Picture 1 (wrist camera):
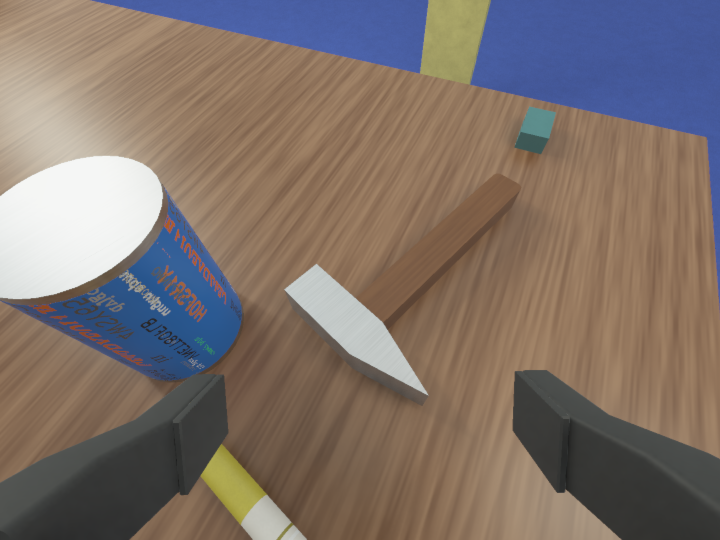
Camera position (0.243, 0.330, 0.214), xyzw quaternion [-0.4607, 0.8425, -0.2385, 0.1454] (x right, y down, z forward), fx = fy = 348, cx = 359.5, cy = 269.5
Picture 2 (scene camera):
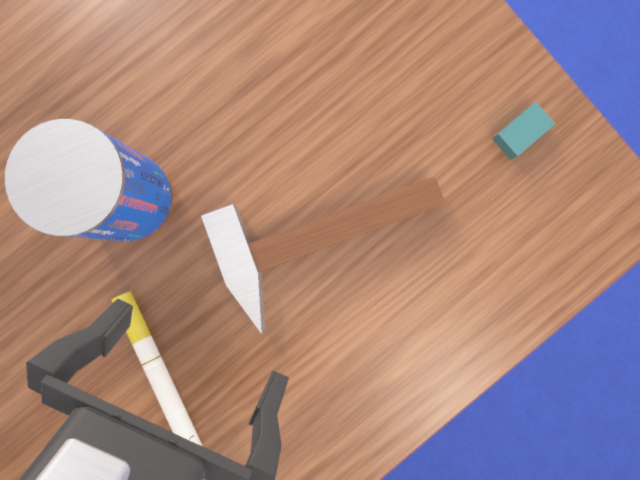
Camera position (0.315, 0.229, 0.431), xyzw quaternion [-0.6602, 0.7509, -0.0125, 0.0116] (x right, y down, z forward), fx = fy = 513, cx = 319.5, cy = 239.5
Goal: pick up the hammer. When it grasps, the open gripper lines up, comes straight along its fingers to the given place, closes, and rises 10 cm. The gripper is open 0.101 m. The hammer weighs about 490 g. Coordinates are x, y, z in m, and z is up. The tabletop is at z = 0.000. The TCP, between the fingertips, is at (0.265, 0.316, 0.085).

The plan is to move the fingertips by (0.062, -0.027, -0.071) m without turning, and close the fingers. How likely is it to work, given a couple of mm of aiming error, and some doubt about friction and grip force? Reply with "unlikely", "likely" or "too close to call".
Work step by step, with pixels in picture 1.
Open fingertips: (271, 317) and (431, 314)
Their height above the table: 0.014 m
Way in: clear.
The fingers overlap it by 0.025 m from their tips.
They meet a corner or a slope.
That's too steep for friction to hold.
Answer: unlikely

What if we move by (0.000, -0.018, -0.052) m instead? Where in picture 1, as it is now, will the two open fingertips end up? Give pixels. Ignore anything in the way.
(298, 405) and (503, 402)

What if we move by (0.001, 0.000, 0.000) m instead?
(225, 400) and (509, 397)

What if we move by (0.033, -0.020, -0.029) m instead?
(261, 333) and (471, 330)

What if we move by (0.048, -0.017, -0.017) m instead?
(237, 301) and (451, 297)
